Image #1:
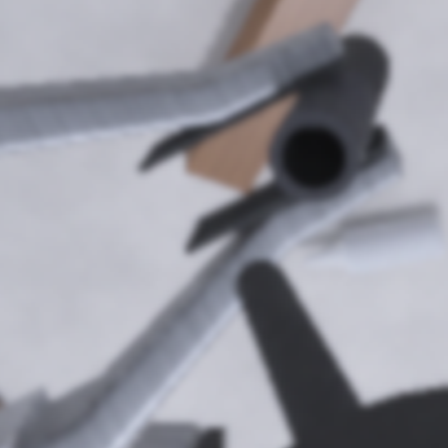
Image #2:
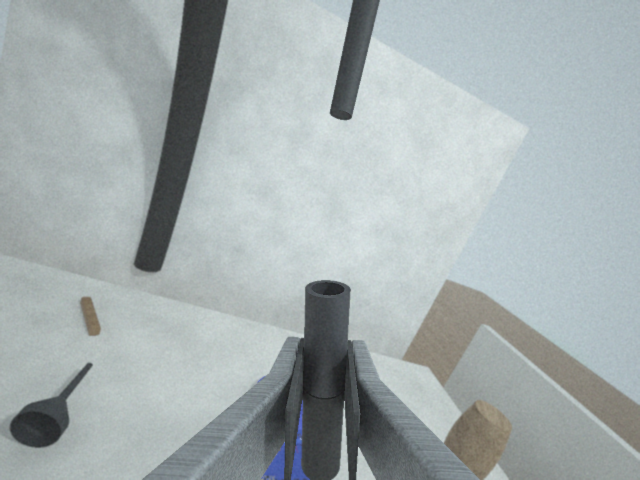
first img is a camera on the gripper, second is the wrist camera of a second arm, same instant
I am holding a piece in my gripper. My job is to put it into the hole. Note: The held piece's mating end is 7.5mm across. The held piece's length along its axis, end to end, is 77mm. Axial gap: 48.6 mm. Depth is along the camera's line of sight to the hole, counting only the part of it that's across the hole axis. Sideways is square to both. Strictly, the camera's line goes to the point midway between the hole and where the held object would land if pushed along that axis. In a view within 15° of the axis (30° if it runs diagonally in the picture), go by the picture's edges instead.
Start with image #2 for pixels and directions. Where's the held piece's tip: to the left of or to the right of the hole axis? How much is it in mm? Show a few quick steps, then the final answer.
Leading end at (340, 115), hole at (327, 288)
Gap along the axis ≈ 48.6 mm
Pushed straight in, it lands at (332, 289)
Its miss has a component of 4.9 px right
Scale that way ≈ 3.37 px/mm
Offset = 4.9 / 3.37 = 1.5 mm
Answer: 1.5 mm right
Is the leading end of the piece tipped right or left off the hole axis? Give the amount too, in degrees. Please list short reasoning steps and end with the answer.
Leading end at (340, 115)
20 mm back along its center line: (357, 41)
If it were straight, that would be at (344, 28)
The difference has a component of 13.8 px right
At about 3.97 px/mm, that's 13.8 / 3.97 = 3.5 mm
Its rear end leans asin(3.5 / 20) = 10° that way, so its leading end points left
Answer: 10 degrees left
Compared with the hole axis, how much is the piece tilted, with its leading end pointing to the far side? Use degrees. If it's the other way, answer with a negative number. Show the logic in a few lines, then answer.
If it were straight, the piece would be seen about 97° from end-on
It's seen about 113° from end-on
Its rear end leans 113 - 97 = 16° to the far side, so its leading end points to the near side
Answer: -16
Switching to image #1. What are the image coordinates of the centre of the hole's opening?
(313, 157)
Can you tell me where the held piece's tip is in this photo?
(260, 283)
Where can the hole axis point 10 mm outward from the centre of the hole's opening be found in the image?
(305, 176)
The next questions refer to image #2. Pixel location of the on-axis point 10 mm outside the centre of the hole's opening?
(329, 256)
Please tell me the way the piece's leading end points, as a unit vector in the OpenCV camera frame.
[-0.22, 0.98, -0.03]
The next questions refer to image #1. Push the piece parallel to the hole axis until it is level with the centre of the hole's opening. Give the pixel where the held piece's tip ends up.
(313, 168)
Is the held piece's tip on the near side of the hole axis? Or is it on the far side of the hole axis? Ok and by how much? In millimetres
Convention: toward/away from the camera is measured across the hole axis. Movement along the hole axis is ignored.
1.5 mm to the far side
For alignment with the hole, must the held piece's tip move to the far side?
no
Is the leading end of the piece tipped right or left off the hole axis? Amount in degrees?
18 degrees left
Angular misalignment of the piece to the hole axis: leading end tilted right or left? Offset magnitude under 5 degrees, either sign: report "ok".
left
